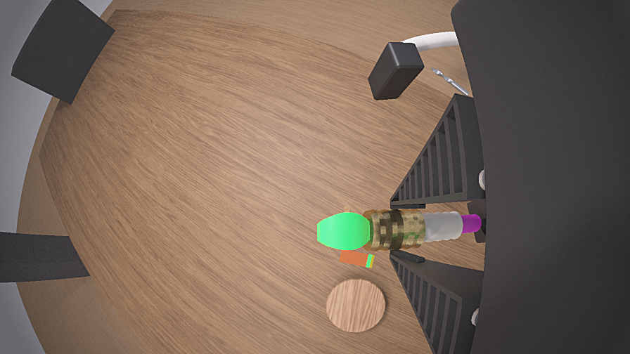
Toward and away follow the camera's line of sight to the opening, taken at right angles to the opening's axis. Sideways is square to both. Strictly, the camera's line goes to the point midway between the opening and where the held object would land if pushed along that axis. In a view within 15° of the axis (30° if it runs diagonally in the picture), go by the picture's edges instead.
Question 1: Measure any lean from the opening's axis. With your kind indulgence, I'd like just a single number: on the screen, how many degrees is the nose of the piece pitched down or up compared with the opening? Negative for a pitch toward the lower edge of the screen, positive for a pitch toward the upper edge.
-11.6°
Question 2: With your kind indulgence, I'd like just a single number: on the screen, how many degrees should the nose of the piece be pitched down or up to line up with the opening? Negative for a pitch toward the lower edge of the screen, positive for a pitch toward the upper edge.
+11.6°
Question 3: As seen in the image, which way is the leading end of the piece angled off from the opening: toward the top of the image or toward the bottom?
bottom
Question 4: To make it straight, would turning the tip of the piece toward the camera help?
Yes
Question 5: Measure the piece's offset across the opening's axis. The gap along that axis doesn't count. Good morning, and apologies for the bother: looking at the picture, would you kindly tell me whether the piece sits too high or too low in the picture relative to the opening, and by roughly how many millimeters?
Too high, by 5.2 mm
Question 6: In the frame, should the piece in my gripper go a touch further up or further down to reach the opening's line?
down
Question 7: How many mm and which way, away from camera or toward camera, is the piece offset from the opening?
3.3 mm away from the camera.
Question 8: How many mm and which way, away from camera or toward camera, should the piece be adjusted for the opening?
3.3 mm toward the camera.
